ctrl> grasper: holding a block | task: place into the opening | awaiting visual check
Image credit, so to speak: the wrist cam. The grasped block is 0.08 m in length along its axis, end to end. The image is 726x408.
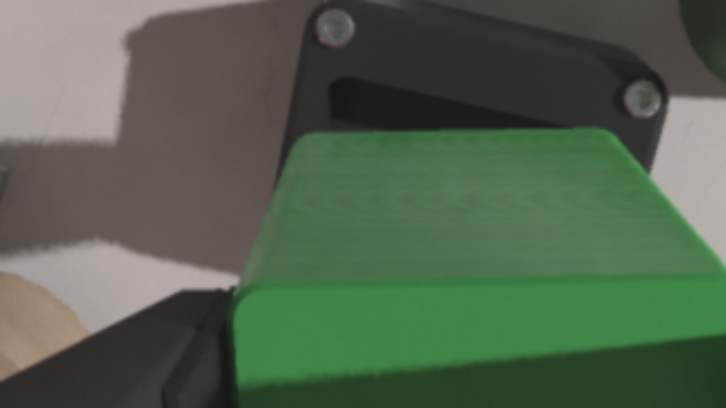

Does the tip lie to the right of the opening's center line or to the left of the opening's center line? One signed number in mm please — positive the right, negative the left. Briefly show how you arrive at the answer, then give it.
Tip at (455, 196), opening at (453, 161)
Gap along the axis ≈ 42.6 mm
Pushed straight in, it lands at (457, 147)
Its miss has a component of 3.3 px to the right
Scale that way ≈ 5.61 px/mm
Offset = 3.3 / 5.61 = 0.6 mm
Answer: 0.6
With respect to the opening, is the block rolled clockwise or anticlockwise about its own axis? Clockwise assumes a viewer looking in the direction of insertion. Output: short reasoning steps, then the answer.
Across its tip, its midline runs from (297, 199) to (613, 193)
Matched to the opening, that would run from (299, 163) to (608, 229)
So it's rolled about 13° anticlockwise
Answer: Anticlockwise
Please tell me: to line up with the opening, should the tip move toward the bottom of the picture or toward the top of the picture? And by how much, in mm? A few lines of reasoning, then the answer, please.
Tip at (455, 196), opening at (453, 161)
Gap along the axis ≈ 42.6 mm
Pushed straight in, it lands at (457, 147)
Its miss has a component of 14.3 px toward the top of the picture
Scale that way ≈ 5.58 px/mm
Offset = 14.3 / 5.58 = 2.6 mm
Answer: 2.6 mm down
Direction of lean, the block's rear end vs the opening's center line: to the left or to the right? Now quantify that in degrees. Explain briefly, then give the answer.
Tip at (455, 196)
50 mm back along its center line: (473, 290)
If it were straight, that would be at (452, 286)
The difference has a component of 20.7 px to the right
At about 8.78 px/mm, that's 20.7 / 8.78 = 2.4 mm
Its rear end leans asin(2.4 / 50) = 3° that way, so its tip points to the left
Answer: 3° right
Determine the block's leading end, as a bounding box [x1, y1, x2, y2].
[294, 131, 615, 259]
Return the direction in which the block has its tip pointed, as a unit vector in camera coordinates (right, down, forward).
[-0.02, -0.32, 0.95]
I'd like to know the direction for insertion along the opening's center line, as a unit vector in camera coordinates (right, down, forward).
[0.03, -0.31, 0.95]
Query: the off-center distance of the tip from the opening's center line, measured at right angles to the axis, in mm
2.6
